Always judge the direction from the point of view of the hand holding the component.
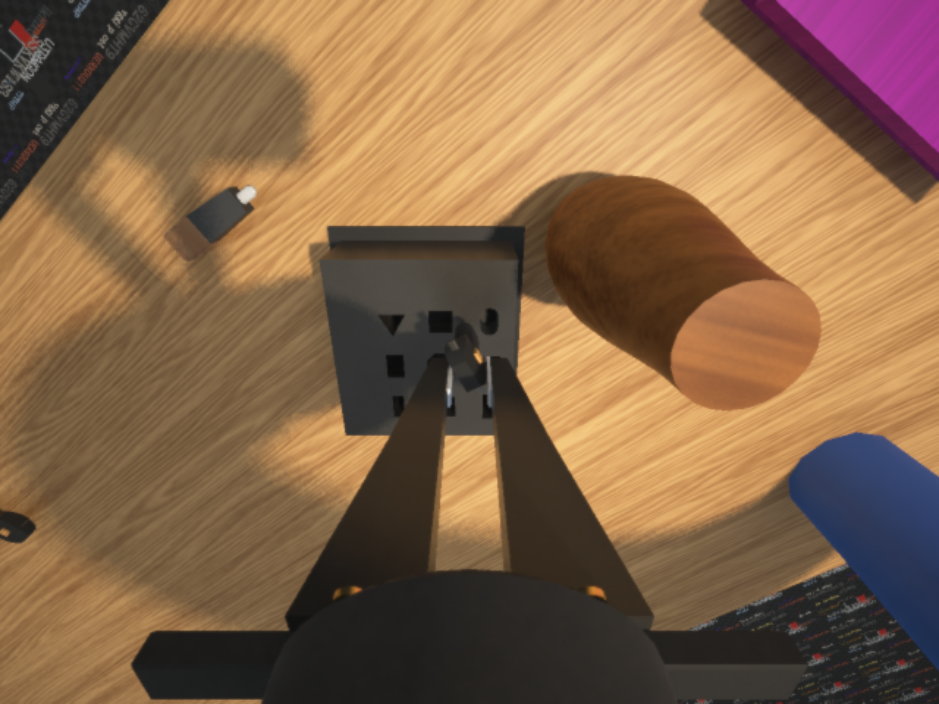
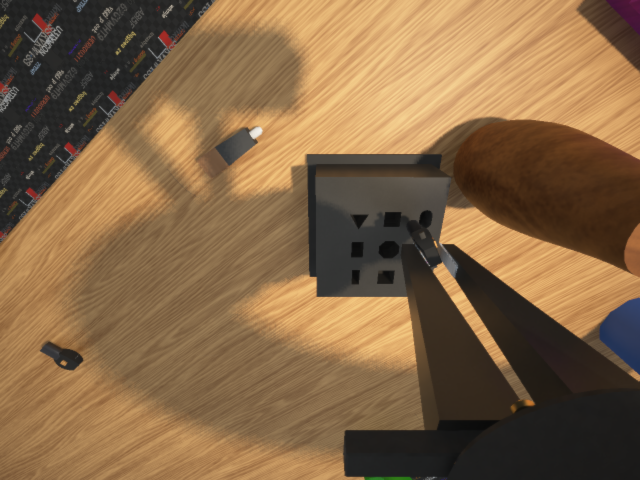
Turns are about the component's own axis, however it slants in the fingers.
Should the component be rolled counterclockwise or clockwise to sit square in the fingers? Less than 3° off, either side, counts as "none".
Clockwise
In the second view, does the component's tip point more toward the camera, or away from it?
Away
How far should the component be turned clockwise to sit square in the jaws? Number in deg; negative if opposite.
+27.7
